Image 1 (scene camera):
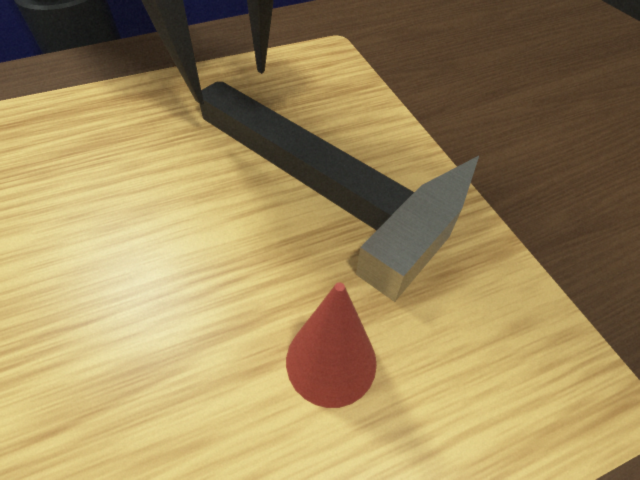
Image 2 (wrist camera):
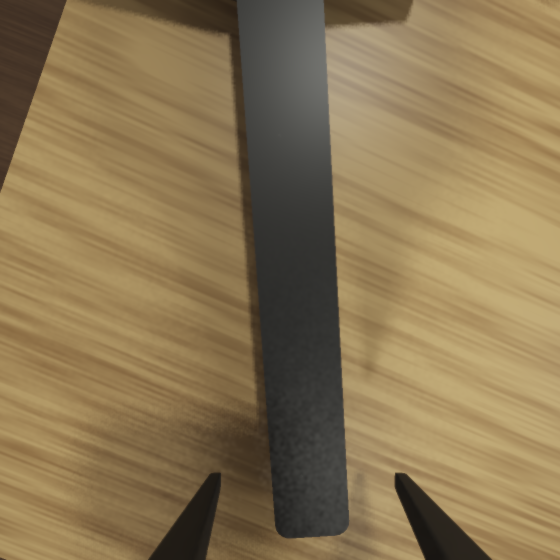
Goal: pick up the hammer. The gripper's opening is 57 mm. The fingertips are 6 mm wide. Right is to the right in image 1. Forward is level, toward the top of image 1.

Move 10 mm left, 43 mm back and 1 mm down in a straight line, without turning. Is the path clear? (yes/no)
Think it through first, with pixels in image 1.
Path of the gripper's tip: (231, 87) to (210, 123)
Height above the table: 36 mm to 35 mm
Nothing is in the way.
Answer: yes
